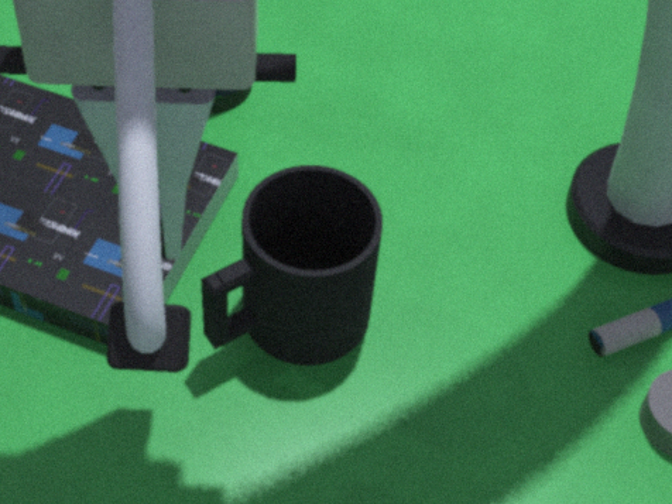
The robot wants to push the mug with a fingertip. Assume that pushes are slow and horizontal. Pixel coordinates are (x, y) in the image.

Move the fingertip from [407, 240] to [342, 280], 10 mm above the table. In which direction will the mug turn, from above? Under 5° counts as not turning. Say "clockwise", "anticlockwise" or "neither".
neither
